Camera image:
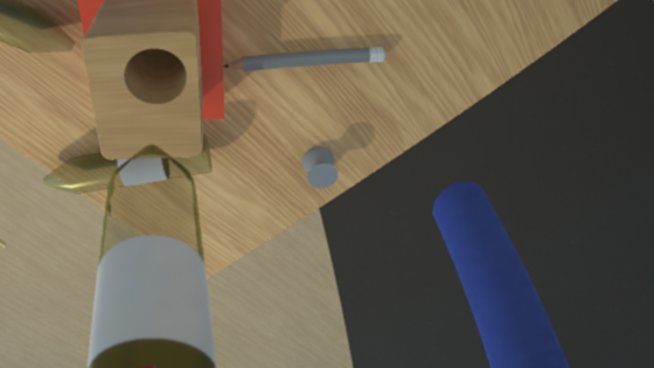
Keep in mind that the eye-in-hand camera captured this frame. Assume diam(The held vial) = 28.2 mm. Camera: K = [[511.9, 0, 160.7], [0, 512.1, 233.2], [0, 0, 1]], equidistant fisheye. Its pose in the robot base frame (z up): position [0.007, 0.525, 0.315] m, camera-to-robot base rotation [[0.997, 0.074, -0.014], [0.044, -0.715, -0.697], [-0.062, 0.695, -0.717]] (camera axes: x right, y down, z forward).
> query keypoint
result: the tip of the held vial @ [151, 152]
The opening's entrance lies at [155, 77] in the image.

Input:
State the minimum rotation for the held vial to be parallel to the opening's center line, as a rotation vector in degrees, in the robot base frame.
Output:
[5, -4, 0]

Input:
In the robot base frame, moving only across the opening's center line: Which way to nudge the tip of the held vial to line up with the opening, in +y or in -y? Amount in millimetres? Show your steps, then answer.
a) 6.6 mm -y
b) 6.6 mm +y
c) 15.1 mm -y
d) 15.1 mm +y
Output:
Move right ≈ -3.0 mm, along [1.00, -0.09, 0.00]
Move away from the camera ≈ 6.9 mm, along [-0.09, -1.00, 0.00]
y: -3.0 × -0.09 + 6.9 × -1.0 = -6.6 mm
Final answer: a

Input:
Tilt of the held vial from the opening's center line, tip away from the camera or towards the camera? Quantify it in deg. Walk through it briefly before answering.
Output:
If it were straight, the held vial would be seen about 35° from end-on
It's seen about 30° from end-on
Its rear end leans 35 - 30 = 5° towards the camera, so its tip points away from the camera
Final answer: Away, 5 degrees

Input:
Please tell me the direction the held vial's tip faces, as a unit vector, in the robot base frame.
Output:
[-0.07, -0.09, -0.99]

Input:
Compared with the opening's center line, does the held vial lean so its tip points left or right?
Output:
Left

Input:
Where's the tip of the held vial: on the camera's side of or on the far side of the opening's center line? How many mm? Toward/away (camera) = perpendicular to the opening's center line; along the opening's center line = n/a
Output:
Camera's side, 6.9 mm

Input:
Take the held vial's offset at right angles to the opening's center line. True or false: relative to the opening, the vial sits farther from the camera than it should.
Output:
False
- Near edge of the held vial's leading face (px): [152, 144]
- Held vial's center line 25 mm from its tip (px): [151, 192]
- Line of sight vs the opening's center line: 27 degrees
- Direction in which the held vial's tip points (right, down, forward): [-0.02, -0.63, 0.78]
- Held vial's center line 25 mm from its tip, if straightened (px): [145, 197]
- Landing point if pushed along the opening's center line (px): [163, 65]
